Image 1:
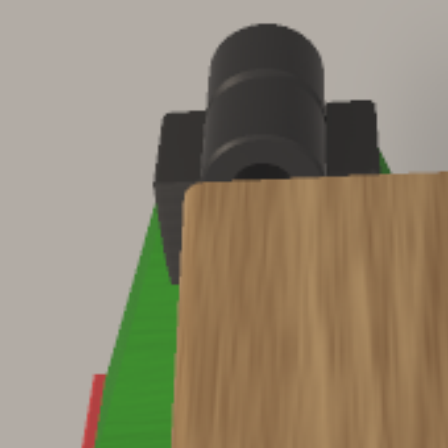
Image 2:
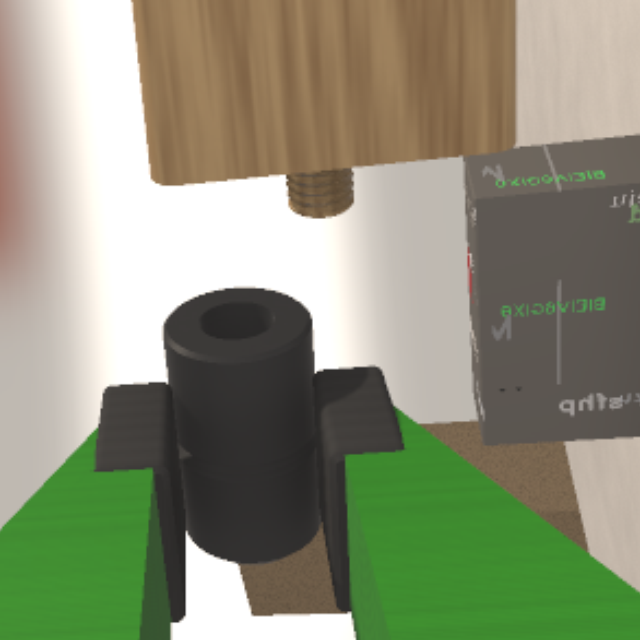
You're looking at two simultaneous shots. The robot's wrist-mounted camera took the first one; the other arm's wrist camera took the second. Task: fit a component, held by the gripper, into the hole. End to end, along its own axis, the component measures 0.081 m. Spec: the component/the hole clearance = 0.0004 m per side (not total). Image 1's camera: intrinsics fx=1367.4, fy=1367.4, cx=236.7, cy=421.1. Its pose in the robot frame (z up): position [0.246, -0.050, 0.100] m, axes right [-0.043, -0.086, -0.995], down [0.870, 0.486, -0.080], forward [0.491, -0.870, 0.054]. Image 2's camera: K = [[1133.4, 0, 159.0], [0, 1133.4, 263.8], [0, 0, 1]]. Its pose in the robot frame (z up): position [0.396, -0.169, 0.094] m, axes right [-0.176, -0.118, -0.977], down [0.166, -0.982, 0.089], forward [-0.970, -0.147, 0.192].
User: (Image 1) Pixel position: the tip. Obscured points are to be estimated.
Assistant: (341, 214)
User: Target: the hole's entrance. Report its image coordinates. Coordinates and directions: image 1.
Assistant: (263, 189)
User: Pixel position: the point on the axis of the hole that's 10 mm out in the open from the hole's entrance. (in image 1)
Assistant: (261, 249)
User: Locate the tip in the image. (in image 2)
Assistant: (321, 203)
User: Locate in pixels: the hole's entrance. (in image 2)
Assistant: (236, 320)
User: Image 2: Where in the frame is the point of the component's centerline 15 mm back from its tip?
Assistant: (311, 42)
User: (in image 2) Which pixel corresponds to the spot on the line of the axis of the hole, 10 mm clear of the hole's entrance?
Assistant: (228, 219)
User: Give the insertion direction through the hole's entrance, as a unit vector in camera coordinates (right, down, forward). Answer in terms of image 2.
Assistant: [0.10, 0.89, 0.44]
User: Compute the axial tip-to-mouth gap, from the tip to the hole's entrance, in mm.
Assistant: 9.3 mm
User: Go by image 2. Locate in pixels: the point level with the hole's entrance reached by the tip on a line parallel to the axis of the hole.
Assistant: (325, 295)
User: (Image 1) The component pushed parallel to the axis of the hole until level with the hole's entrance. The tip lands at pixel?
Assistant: (339, 159)
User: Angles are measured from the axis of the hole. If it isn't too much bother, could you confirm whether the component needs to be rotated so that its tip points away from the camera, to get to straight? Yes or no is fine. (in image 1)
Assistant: Yes
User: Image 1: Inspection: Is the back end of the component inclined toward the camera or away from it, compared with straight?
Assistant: The back end is inclined 5° away from the camera.
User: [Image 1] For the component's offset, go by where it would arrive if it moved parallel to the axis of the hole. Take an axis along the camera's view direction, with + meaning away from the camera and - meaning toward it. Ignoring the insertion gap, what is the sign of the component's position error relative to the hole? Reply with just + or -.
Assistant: -
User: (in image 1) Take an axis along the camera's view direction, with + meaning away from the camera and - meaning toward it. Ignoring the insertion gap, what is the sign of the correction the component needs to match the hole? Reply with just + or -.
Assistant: +
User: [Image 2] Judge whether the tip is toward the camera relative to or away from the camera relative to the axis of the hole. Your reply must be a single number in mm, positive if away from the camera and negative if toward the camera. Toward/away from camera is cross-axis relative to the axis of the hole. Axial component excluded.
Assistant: 3.7
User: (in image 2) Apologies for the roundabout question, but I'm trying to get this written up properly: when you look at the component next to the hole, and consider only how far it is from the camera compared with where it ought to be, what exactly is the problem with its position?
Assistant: It's too far from the camera
